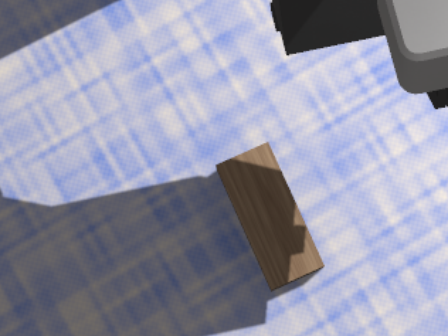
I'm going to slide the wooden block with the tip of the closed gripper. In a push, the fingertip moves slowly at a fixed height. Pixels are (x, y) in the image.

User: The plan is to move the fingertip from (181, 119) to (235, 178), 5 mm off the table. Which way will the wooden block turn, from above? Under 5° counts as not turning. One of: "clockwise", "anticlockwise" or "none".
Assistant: none
